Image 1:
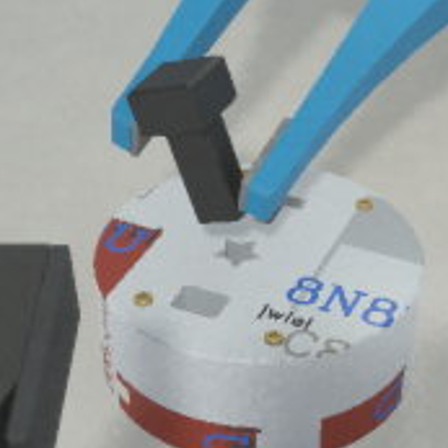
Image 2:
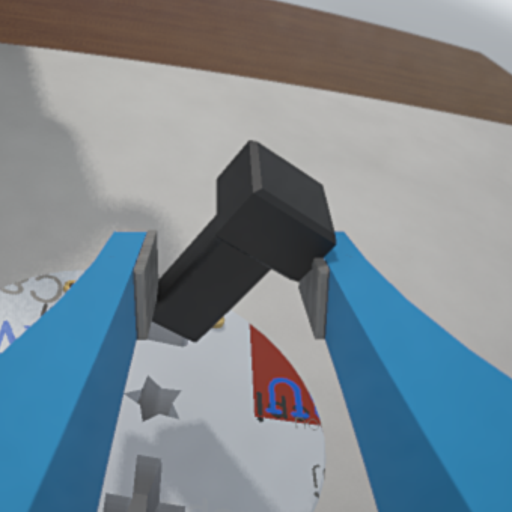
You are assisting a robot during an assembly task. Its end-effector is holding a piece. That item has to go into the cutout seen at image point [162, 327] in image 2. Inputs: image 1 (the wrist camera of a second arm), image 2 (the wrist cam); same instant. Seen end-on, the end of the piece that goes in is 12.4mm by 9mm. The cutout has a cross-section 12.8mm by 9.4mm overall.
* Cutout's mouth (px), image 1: [200, 301]
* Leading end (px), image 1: [226, 213]
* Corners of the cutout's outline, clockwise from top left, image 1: [185, 283], [232, 296], [215, 319], [167, 305]
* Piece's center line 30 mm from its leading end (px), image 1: [184, 101]
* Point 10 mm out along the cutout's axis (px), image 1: [199, 268]
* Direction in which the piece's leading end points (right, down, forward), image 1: [0.29, 0.82, 0.49]
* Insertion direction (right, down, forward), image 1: [-0.02, 0.77, 0.64]
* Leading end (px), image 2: [173, 315]
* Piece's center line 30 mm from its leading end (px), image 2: [268, 214]
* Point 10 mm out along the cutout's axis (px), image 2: [171, 296]
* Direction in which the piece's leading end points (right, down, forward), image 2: [-0.58, 0.70, 0.41]
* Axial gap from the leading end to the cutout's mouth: 17 mm
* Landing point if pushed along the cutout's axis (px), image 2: [155, 371]
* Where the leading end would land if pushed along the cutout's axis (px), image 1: [227, 269]
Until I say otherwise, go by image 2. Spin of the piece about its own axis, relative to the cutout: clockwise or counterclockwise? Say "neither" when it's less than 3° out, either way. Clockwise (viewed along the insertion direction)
neither
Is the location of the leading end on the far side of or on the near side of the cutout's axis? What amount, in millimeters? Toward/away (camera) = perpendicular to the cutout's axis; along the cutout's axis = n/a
Near side, 14 mm
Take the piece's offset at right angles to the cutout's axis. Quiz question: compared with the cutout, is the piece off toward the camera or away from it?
Toward it
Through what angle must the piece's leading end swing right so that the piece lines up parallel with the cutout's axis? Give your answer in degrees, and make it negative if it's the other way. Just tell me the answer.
20
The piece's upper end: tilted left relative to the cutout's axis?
No
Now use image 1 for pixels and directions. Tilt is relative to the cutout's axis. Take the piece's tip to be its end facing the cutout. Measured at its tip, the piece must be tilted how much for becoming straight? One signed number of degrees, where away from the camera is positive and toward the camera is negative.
+10°
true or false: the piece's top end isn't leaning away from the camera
false
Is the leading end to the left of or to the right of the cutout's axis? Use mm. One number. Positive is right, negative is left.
7
